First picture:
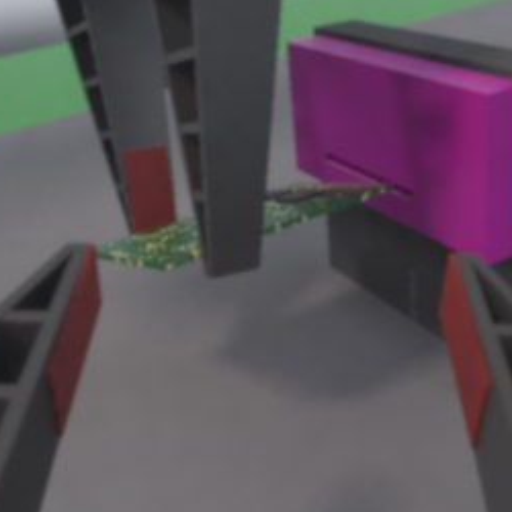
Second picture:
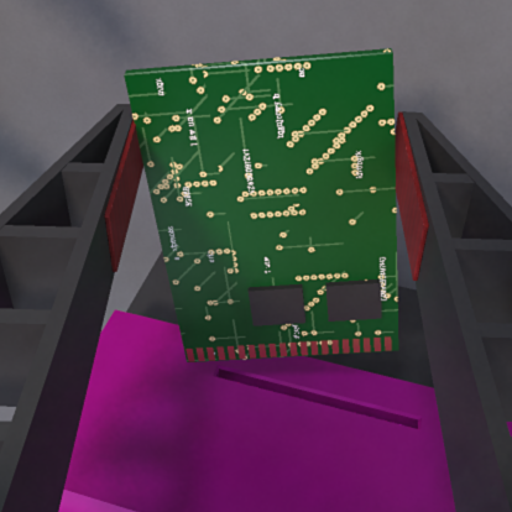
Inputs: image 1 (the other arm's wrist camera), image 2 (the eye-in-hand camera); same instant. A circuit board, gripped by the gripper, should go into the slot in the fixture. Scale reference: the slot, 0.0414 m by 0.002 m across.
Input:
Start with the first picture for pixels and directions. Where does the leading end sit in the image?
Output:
(339, 186)

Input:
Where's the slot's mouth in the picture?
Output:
(365, 174)

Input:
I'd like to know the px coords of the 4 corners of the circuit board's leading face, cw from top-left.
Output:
(293, 183), (391, 183), (392, 189), (295, 189)

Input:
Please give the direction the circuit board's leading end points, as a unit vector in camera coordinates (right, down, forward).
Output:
[0.80, -0.28, 0.53]

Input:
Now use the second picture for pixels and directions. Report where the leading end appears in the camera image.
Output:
(291, 354)

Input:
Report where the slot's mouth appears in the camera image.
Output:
(315, 395)

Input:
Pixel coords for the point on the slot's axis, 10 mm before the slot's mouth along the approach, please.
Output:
(319, 361)

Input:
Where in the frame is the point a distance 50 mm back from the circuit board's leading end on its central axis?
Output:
(266, 136)

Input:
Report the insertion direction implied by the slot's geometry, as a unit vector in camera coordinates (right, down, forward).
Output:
[-0.04, 0.87, 0.48]

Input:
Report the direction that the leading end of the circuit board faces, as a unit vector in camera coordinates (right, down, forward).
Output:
[0.10, 0.88, 0.47]

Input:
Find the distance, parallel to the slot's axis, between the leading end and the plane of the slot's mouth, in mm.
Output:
11.7 mm

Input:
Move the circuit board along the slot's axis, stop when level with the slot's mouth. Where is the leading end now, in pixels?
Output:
(288, 394)

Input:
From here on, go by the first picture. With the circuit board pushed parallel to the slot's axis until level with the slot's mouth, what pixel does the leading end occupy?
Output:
(376, 175)

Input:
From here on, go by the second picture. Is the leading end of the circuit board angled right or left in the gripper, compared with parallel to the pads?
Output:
Right

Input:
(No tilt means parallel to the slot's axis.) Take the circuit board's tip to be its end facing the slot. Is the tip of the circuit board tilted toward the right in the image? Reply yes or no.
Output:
yes

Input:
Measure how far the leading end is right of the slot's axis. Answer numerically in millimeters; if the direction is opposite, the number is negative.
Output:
-5.4

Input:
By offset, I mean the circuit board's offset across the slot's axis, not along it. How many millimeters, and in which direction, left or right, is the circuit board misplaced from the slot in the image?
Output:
5.4 mm, left

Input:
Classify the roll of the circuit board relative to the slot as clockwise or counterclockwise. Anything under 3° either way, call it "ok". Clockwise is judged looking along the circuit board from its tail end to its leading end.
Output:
Counterclockwise

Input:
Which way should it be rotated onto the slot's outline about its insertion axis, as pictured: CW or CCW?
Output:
CW

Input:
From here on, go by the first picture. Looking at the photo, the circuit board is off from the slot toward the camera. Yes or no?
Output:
Yes

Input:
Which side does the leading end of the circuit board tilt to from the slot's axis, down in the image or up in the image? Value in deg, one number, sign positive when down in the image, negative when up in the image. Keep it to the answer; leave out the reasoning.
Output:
-2

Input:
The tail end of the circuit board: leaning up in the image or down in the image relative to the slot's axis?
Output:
Down
